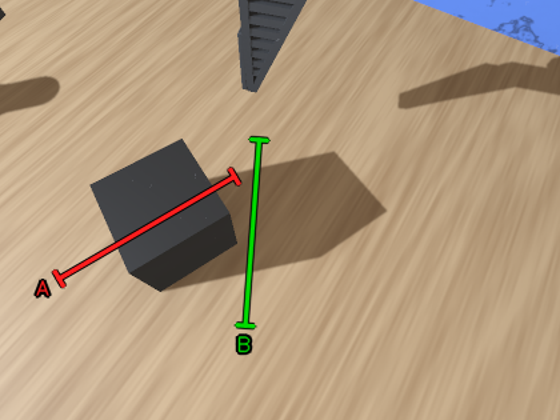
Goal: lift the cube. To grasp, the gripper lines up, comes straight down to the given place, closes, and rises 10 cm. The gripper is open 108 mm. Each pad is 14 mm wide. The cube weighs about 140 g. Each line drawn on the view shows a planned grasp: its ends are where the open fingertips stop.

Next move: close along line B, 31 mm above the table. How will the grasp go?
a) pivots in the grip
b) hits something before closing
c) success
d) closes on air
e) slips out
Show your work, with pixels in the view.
Open fingertips: [245, 325] and [259, 139]
Way in: clear.
Between the pads: nothing. They close 4 mm to the side of it.
Answer: d
